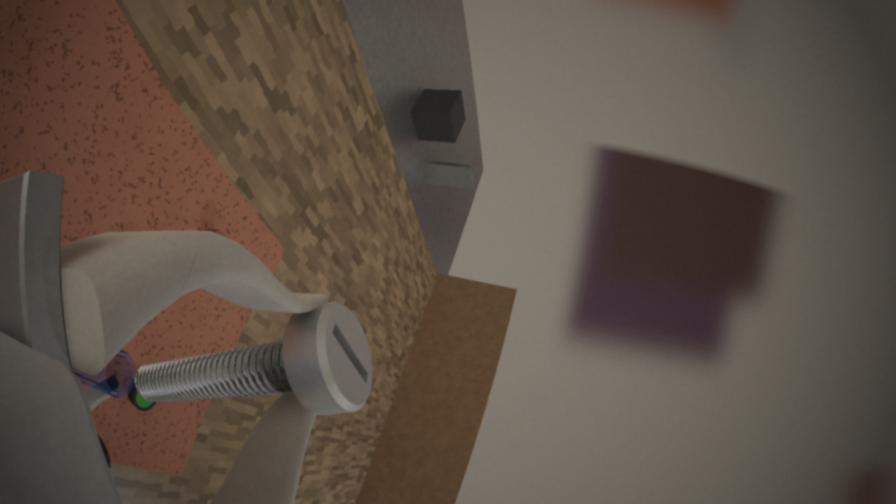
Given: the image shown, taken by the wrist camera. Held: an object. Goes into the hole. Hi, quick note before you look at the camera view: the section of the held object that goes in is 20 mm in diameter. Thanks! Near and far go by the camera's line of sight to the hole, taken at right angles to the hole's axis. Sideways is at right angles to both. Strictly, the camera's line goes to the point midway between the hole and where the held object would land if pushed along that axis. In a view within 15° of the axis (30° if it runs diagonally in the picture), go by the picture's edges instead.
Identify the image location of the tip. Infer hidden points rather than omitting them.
(149, 382)

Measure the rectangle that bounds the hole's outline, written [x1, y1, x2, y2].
[105, 355, 132, 392]

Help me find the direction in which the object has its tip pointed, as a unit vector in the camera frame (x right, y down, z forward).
[-0.96, 0.25, 0.13]

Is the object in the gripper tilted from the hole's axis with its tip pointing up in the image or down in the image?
Down

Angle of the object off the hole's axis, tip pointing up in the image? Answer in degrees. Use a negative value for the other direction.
-10

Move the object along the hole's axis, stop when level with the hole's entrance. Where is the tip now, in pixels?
(117, 372)

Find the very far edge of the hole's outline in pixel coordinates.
(131, 377)

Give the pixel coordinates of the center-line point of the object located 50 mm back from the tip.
(207, 376)

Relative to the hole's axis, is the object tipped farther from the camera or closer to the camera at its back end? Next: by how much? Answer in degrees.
Closer, 12°

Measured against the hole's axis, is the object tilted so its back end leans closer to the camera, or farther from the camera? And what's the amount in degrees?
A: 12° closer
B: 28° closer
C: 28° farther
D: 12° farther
A

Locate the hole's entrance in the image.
(119, 373)

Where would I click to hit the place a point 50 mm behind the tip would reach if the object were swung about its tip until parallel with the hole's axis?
(221, 401)

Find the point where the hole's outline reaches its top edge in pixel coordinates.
(122, 355)

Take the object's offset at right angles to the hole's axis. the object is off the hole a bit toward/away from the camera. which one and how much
toward, 1.7 mm

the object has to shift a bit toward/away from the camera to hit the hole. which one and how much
away, 1.7 mm

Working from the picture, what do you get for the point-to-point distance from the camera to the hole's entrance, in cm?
22.8 cm

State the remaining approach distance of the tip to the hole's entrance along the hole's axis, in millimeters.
29.8 mm

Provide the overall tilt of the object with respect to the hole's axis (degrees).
16°
